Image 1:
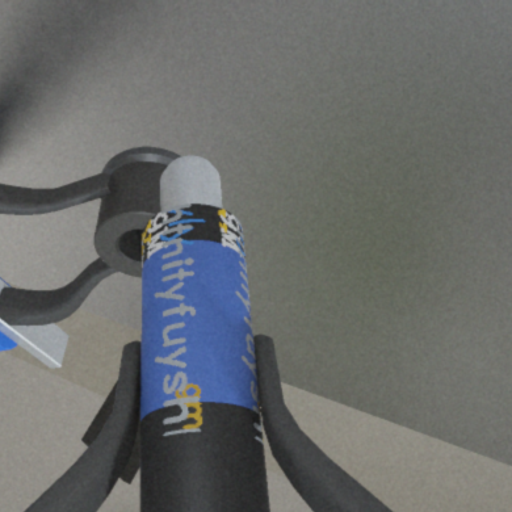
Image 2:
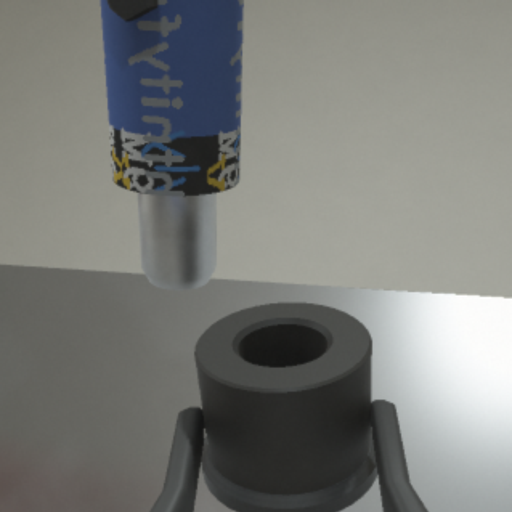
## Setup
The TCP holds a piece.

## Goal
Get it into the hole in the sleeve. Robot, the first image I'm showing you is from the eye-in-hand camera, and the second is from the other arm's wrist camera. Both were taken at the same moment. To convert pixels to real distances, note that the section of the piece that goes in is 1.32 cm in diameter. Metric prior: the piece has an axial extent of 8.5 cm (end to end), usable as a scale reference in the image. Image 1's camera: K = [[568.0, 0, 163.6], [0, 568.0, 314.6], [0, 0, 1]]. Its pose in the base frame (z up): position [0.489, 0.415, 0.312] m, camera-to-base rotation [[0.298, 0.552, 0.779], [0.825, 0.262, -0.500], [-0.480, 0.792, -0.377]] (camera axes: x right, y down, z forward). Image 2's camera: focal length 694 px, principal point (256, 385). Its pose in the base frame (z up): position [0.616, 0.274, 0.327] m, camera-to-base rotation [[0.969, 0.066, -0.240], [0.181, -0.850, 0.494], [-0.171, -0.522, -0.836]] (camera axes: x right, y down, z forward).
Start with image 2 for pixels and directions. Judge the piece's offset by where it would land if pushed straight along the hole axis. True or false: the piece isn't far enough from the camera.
False

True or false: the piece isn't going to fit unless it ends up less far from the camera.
True

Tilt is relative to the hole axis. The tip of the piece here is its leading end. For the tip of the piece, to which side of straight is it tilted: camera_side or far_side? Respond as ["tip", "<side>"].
["tip", "camera_side"]

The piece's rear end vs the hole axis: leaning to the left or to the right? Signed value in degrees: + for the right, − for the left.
+6.6

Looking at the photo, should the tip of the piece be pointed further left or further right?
It should be pointed further right.

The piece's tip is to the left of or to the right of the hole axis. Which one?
Left

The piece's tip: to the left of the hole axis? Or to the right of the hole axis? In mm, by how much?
15.5 mm left
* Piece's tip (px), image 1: (189, 173)
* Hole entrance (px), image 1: (143, 248)
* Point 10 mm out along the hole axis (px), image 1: (139, 278)
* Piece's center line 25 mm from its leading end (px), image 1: (193, 266)
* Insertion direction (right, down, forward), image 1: [0.08, -0.83, 0.56]
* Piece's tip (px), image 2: (179, 278)
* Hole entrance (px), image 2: (282, 340)
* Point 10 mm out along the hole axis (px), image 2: (278, 279)
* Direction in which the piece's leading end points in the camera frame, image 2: [-0.04, 0.86, 0.51]
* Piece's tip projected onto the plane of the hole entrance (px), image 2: (179, 282)
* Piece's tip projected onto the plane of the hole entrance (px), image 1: (189, 171)
